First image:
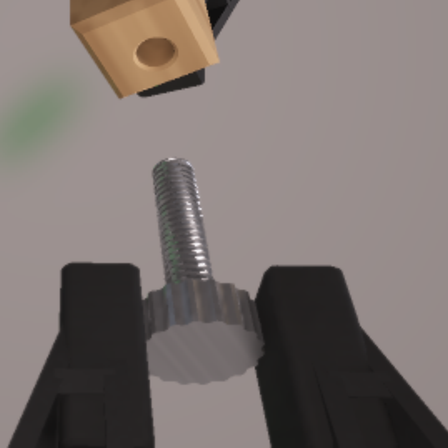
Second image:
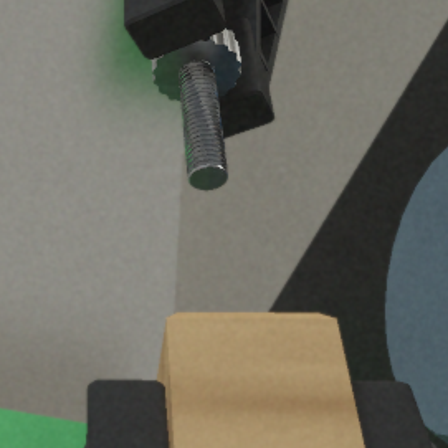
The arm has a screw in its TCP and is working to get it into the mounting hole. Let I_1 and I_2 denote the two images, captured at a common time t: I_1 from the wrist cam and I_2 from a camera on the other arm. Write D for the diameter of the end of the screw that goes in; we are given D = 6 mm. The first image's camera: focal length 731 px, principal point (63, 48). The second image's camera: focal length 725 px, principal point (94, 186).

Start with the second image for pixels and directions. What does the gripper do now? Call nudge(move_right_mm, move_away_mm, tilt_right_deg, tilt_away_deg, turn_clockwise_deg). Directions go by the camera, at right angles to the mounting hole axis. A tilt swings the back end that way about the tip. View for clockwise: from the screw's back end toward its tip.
nudge(-0.1, 0.0, 0, 0, 0)
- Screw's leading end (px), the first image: (172, 170)
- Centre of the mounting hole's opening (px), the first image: (155, 54)
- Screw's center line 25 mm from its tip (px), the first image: (198, 339)
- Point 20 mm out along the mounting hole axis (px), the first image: (168, 144)
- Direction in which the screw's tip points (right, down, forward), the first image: [0.00, -0.64, 0.77]
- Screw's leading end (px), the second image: (208, 179)
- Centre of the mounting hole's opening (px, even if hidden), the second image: (225, 340)
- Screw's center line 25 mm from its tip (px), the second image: (195, 59)
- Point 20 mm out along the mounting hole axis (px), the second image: (210, 208)
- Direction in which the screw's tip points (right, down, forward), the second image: [-0.01, 0.79, -0.61]
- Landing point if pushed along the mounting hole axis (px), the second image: (226, 340)
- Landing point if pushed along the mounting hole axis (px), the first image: (155, 53)
